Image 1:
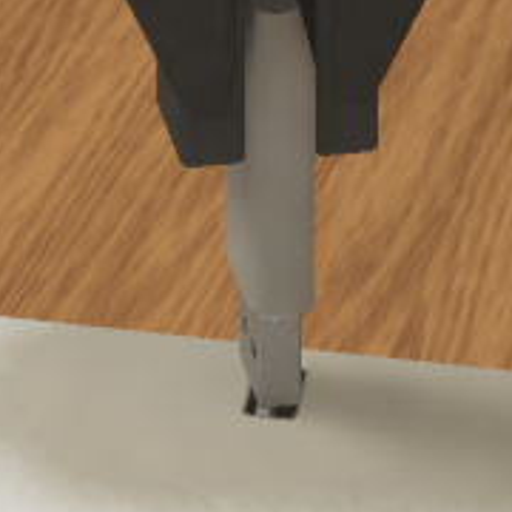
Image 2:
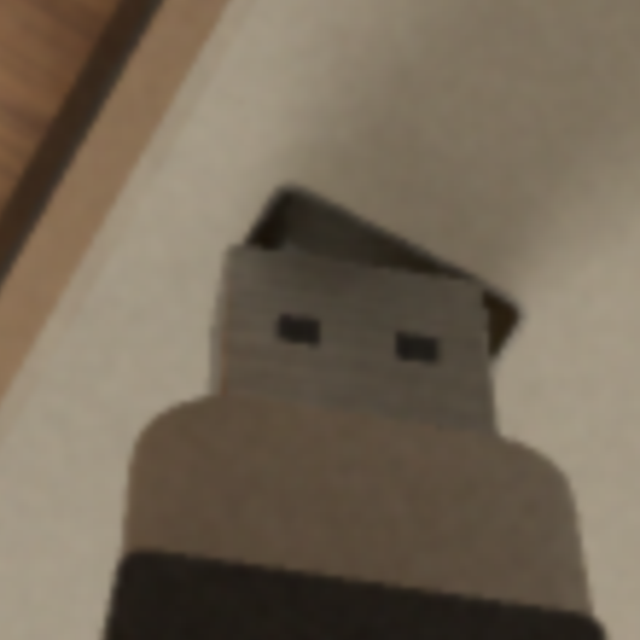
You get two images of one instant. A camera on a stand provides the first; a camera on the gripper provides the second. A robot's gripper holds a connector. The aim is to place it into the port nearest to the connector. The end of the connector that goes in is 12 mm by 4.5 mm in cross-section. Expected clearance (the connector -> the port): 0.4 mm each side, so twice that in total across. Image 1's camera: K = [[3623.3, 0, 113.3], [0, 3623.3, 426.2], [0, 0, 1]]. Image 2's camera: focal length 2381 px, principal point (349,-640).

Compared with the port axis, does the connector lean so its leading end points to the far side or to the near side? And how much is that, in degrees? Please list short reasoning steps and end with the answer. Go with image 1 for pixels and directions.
If it were straight, the connector would be seen about 65° from end-on
It's seen about 61° from end-on
Its rear end leans 65 - 61 = 4° to the near side, so its leading end points to the far side
=> 4° to the far side
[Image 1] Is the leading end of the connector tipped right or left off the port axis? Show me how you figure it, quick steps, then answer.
Leading end at (270,380)
30 mm back along its center line: (269,125)
If it were straight, that would be at (288,118)
The difference has a component of 18.9 px left
At about 9.7 px/mm, that's 18.9 / 9.7 = 1.9 mm
Its rear end leans asin(1.9 / 30) = 4° that way, so its leading end points right
=> right
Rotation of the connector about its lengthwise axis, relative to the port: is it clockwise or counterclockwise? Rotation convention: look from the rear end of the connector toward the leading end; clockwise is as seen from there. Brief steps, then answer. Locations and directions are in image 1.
Across its leading end, its midline runs from (249,382) to (290,378)
Matched to the port, that would run from (249,379) to (290,381)
So it's rolled about 18° counterclockwise
=> counterclockwise
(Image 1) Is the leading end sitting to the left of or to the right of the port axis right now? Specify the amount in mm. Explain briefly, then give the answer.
Leading end at (270,380), port at (275,391)
Gap along the axis ≈ 0.6 mm
Pushed straight in, it lands at (269,386)
Its miss has a component of 6.4 px left
Scale that way ≈ 9.36 px/mm
Offset = 6.4 / 9.36 = 0.7 mm
=> 0.7 mm left
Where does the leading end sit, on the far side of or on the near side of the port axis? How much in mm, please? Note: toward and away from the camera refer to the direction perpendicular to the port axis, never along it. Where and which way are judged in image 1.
1.3 mm to the far side
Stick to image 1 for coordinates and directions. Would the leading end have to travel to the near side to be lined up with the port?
yes
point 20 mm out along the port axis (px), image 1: (288,218)
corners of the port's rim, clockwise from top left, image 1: (258,364), (306,369), (293,419), (243,414)
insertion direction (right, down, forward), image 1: [-0.05, 0.90, 0.44]
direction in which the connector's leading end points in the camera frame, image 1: [0.02, 0.87, 0.50]
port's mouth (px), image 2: (378,293)
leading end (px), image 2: (346,302)
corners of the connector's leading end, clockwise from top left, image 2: (227,240), (482,280), (463,363), (209,324)
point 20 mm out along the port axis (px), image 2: (375,576)
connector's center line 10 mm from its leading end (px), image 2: (351,450)
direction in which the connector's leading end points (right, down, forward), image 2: [-0.02, -0.24, 0.97]
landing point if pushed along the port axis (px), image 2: (346,294)
